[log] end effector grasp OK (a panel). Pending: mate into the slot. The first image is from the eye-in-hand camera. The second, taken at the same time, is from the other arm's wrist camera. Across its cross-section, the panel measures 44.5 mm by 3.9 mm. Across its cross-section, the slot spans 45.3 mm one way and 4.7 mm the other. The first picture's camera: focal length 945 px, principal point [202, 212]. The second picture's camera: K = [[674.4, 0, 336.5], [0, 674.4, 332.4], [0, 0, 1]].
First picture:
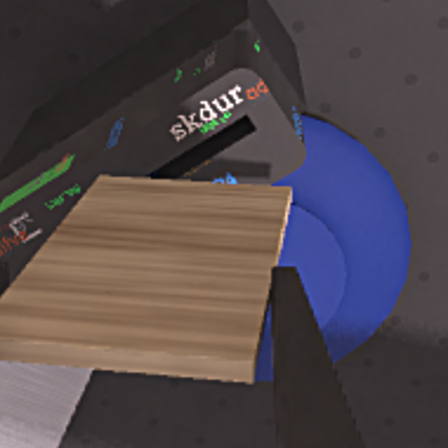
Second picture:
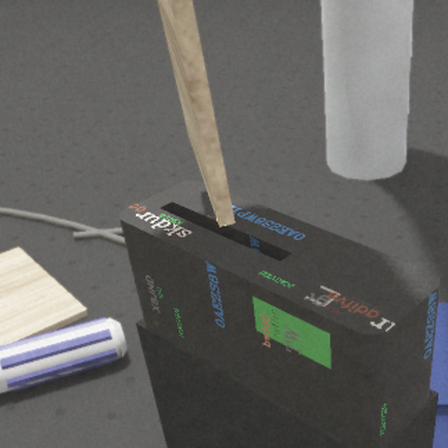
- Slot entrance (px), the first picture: [173, 169]
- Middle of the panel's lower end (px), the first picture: [194, 188]
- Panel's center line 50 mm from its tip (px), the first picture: [148, 279]
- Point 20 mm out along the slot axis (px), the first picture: [167, 204]
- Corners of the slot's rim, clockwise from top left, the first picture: [92, 208], [246, 113], [257, 129], [104, 222]
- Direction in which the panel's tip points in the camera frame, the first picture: [0.16, -0.35, 0.92]
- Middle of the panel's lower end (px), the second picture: [210, 176]
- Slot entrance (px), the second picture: [222, 229]
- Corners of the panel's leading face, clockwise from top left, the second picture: [188, 136], [202, 133], [235, 224], [219, 227]
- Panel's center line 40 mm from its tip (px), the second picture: [176, 17]
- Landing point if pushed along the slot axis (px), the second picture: [216, 219]
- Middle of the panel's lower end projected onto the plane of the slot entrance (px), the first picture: [196, 167]
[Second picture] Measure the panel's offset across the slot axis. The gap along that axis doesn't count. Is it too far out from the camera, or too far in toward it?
Too far out from the camera, 5.6 mm.
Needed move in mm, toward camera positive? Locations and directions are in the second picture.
5.6 mm
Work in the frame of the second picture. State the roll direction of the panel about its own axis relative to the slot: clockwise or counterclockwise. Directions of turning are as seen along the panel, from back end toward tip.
Clockwise
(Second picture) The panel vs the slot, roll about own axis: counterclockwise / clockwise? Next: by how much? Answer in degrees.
Clockwise, 34 degrees
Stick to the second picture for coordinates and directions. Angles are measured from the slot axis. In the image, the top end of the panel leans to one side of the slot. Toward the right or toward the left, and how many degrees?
Toward the left, 3°
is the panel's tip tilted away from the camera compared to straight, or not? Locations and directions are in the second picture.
yes
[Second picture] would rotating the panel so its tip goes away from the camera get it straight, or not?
no
